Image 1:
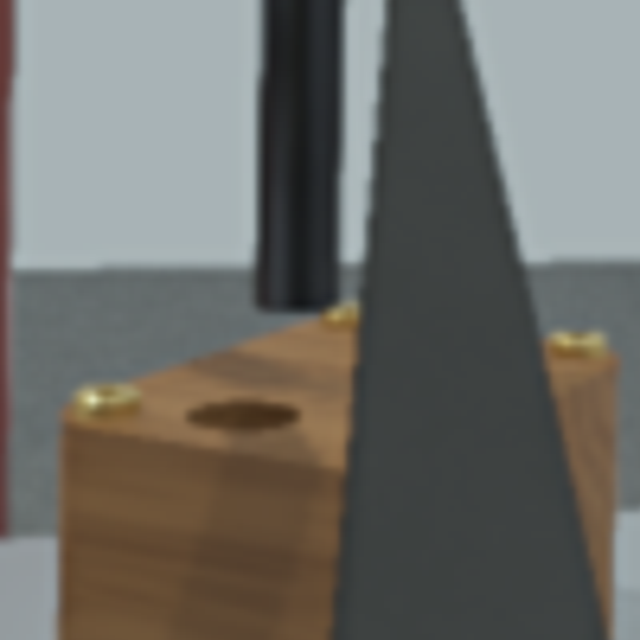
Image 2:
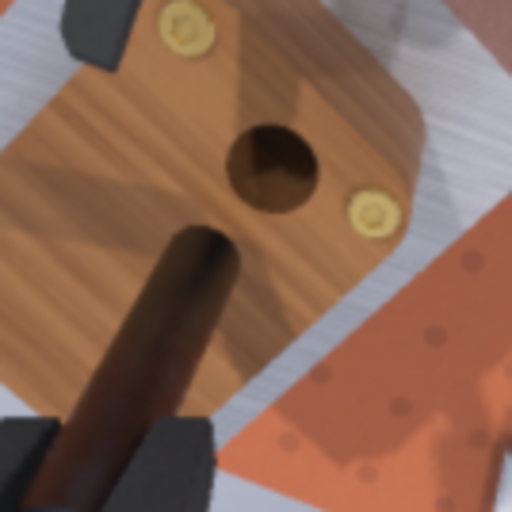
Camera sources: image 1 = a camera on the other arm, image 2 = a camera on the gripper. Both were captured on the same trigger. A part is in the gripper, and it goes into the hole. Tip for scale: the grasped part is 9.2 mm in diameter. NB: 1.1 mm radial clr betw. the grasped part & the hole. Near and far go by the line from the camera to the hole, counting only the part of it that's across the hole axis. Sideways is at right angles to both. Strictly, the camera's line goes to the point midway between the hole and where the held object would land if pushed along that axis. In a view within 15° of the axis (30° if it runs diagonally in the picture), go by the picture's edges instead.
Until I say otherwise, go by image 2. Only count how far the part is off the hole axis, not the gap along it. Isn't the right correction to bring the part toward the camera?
Yes
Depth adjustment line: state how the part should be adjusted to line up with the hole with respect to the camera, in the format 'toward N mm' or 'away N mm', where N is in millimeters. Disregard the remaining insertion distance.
toward 11.2 mm
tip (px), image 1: x=297, y=305
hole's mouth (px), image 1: x=243, y=415
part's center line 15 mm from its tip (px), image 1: x=300, y=162
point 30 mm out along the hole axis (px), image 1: x=249, y=108
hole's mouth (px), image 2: x=272, y=169
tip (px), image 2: x=203, y=260
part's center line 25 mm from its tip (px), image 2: x=158, y=348
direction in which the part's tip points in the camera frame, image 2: [0.00, -0.49, 0.87]
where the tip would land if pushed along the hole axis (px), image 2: x=215, y=234
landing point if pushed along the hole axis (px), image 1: x=295, y=389
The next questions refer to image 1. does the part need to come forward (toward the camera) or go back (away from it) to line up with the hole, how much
forward, 10.3 mm
